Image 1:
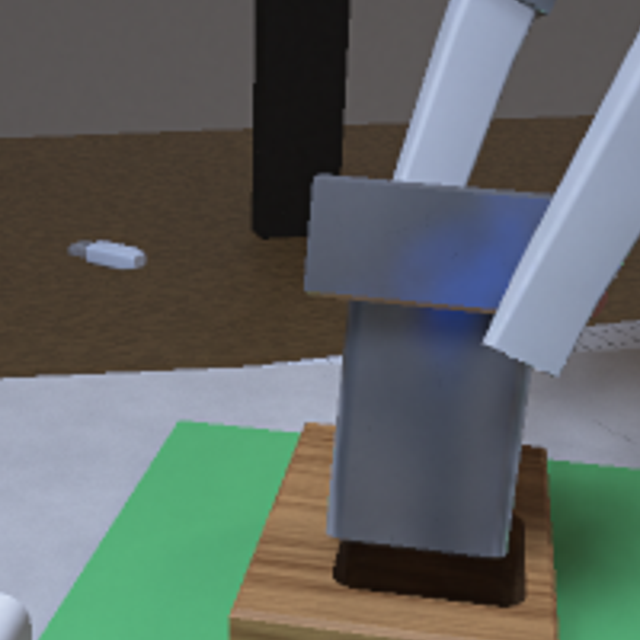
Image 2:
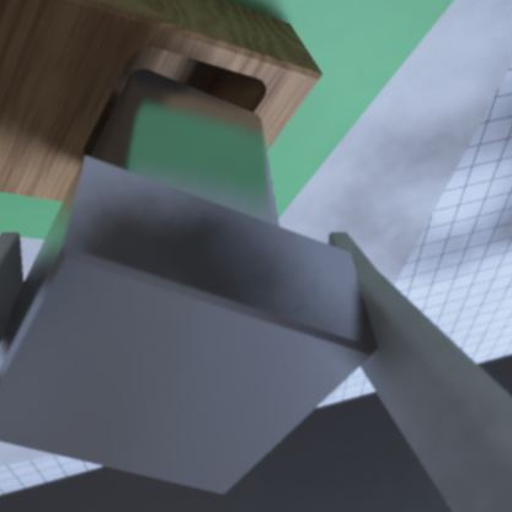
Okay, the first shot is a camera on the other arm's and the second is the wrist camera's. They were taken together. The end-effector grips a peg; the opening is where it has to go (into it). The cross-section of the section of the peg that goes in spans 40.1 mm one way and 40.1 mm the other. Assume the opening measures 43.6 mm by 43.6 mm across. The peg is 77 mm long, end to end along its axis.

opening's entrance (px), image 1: [432, 547]
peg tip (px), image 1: [417, 526]
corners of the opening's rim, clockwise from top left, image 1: [352, 493], [524, 513], [526, 610], [328, 586]
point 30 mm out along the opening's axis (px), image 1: [445, 433]
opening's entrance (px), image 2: [175, 121]
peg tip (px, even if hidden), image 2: [172, 143]
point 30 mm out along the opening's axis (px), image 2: [198, 198]
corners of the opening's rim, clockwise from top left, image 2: [137, 41], [273, 83], [205, 184], [77, 160]
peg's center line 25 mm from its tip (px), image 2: [169, 202]
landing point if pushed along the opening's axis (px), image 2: [169, 132]
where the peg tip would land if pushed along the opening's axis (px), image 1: [415, 545]
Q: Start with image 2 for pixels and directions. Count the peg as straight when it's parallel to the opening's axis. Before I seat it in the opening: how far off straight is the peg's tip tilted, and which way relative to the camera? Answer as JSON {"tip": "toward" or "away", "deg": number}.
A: {"tip": "away", "deg": 10}
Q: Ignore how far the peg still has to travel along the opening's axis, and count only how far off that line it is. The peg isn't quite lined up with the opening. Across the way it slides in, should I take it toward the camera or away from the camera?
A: toward
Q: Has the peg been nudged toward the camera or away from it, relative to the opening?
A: Away from it
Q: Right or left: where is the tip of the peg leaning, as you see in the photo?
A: right
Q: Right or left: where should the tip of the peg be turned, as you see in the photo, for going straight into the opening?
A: left
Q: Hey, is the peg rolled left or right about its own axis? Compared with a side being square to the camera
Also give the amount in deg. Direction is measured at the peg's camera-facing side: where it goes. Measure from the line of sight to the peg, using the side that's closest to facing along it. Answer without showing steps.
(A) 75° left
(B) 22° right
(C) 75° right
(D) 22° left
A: B
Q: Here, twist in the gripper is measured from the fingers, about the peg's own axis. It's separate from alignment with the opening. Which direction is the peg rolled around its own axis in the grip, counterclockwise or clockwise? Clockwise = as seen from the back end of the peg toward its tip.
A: clockwise
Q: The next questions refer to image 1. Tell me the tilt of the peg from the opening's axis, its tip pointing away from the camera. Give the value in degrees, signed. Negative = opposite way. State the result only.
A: -15
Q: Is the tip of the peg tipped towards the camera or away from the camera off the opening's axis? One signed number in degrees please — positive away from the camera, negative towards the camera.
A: -15
